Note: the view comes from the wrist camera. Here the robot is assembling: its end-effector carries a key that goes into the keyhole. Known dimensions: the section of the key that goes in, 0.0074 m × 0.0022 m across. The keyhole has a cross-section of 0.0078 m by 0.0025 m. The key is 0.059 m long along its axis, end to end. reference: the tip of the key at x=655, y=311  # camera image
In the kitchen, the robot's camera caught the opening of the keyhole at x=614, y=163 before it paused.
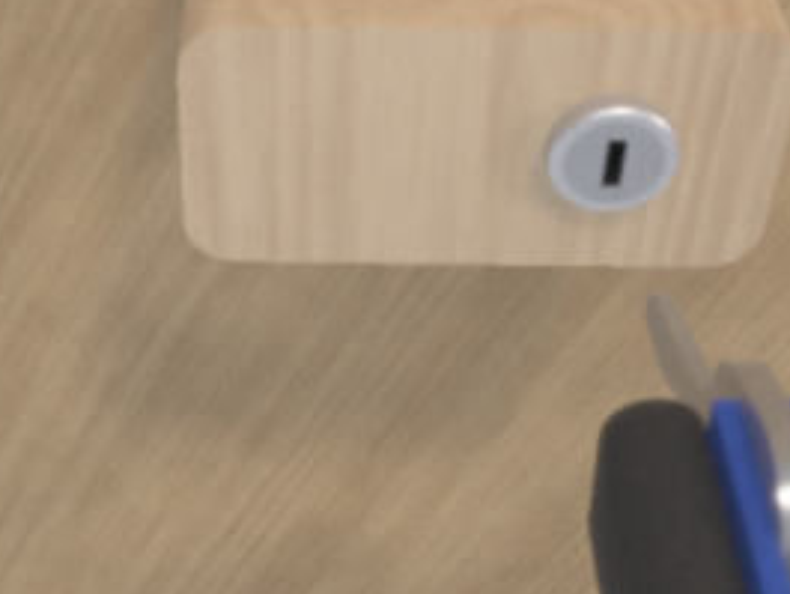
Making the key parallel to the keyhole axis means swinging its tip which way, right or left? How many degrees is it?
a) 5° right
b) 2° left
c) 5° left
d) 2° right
a
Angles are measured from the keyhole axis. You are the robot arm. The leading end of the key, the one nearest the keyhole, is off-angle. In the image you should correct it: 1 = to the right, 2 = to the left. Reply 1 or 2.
1
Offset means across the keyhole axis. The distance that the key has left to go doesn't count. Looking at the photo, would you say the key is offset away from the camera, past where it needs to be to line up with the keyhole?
No
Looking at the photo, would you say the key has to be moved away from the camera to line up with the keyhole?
Yes
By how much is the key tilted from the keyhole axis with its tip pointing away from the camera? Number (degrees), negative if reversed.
19
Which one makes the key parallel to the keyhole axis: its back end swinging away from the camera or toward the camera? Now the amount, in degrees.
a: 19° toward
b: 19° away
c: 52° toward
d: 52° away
b
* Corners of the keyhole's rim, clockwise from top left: x=608, y=139, x=628, y=139, x=620, y=186, x=600, y=186
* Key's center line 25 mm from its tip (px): x=703, y=414
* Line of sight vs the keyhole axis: 40°
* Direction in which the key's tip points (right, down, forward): [0.03, -0.32, 0.95]
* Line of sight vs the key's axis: 27°
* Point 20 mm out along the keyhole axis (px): x=639, y=267
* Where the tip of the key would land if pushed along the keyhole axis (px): x=616, y=151
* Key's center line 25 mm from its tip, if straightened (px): x=696, y=482
